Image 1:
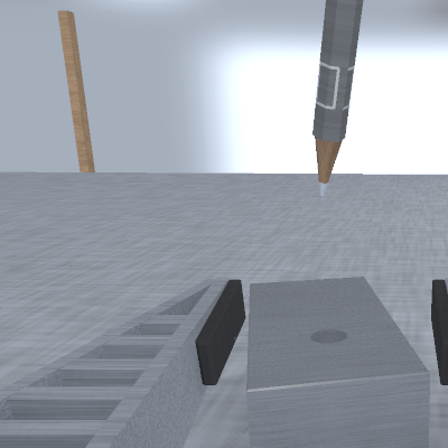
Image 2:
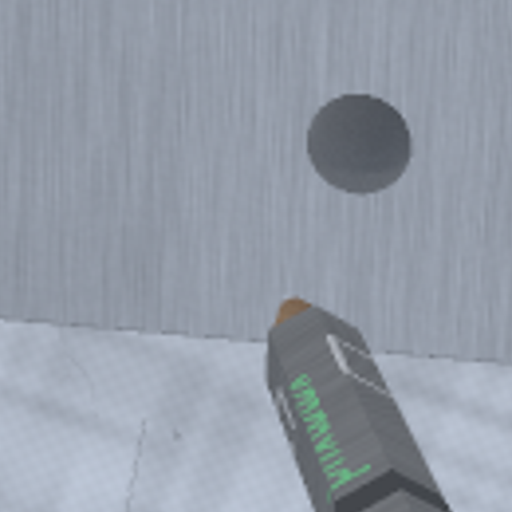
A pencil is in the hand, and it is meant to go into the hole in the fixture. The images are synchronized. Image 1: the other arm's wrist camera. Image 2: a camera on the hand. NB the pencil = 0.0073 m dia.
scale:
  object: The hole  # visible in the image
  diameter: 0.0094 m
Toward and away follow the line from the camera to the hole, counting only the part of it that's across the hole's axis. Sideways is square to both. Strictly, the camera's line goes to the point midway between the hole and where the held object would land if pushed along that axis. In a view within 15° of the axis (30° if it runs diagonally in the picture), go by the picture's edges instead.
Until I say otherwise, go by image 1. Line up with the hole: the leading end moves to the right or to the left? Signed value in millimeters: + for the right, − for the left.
0.6

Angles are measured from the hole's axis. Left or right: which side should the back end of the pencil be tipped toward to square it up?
Left

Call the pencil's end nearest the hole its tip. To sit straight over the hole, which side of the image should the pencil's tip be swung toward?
Right

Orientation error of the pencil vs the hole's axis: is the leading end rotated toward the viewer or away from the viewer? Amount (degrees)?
Away, 17 degrees

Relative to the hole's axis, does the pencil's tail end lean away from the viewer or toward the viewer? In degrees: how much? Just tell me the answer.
Toward, 17 degrees

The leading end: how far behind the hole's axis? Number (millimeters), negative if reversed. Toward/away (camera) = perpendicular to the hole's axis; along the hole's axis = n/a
-0.5
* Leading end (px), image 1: (321, 195)
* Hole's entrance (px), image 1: (328, 336)
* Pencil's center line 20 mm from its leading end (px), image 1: (331, 111)
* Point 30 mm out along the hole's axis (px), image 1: (325, 218)
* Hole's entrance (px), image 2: (359, 144)
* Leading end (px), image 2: (287, 298)
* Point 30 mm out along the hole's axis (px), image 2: (295, 263)
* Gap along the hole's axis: 35.6 mm
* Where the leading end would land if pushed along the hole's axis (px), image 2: (363, 152)
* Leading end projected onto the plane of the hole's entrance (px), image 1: (326, 337)

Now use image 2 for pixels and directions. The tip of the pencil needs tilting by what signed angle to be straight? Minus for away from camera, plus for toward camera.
+13°
